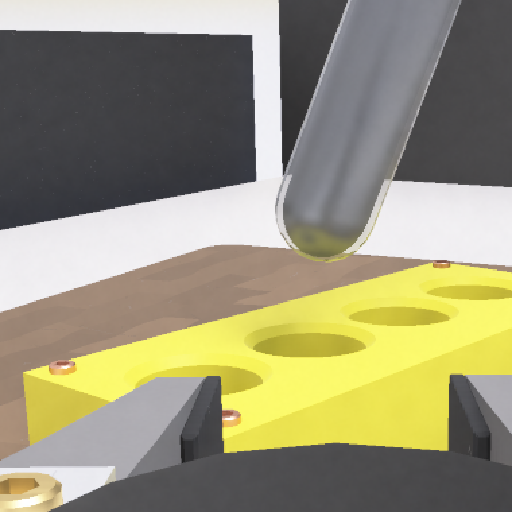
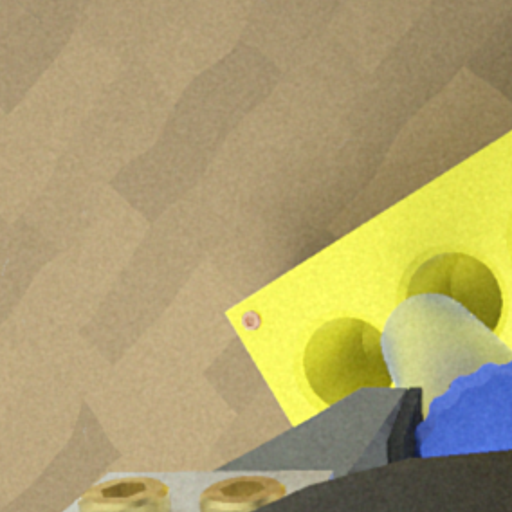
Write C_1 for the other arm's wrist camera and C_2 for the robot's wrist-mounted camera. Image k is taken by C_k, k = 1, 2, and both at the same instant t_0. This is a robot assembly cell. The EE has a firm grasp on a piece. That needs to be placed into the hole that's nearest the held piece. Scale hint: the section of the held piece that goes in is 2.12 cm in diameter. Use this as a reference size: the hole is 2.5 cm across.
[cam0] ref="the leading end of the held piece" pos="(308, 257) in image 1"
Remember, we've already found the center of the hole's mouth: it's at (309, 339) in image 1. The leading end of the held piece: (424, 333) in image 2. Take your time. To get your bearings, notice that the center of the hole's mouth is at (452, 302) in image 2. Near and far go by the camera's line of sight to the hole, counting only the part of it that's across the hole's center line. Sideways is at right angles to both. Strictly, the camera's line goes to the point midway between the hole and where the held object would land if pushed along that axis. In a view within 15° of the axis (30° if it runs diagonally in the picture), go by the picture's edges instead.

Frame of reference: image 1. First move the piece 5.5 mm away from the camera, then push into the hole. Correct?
No. Swing the piece's rear end 21° left and 5° towards the camera, pivoting on its tip. Then make that move, and guide it straight in.
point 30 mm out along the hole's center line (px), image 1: (307, 202)
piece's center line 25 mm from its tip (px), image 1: (351, 143)
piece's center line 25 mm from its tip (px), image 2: (438, 353)
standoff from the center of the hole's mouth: 19.2 mm
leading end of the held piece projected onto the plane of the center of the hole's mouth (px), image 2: (445, 323)
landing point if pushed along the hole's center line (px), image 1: (309, 346)

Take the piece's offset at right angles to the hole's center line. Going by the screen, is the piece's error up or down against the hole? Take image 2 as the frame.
The error is down on the screen.
